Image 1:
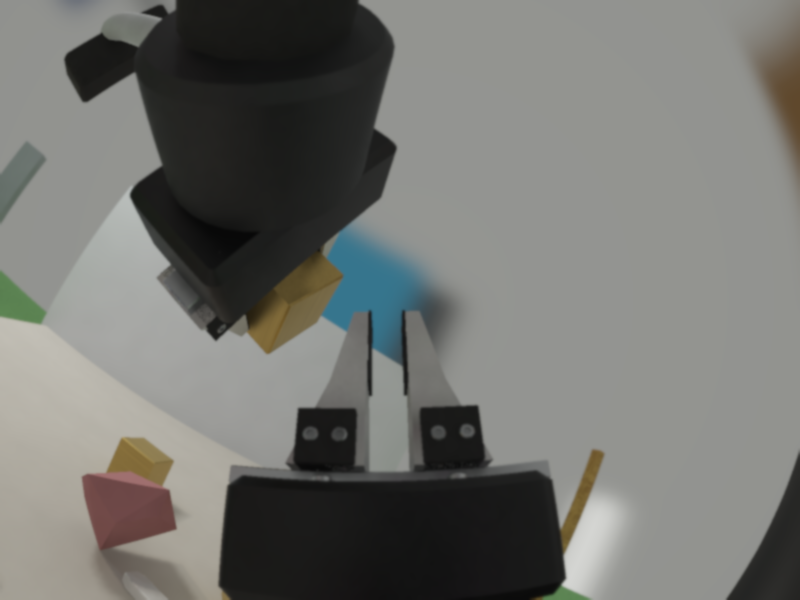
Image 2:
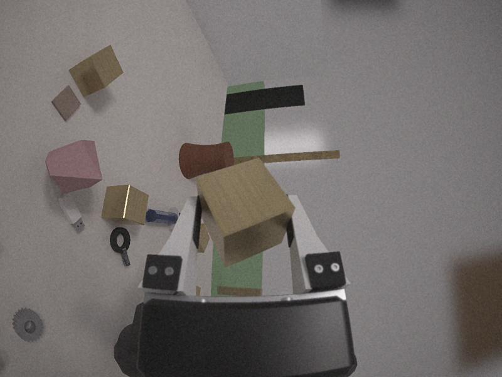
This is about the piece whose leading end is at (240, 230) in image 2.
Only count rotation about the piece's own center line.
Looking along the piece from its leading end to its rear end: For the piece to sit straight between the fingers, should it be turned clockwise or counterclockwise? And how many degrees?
25° counterclockwise
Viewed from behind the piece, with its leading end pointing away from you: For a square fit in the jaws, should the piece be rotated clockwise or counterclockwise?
clockwise
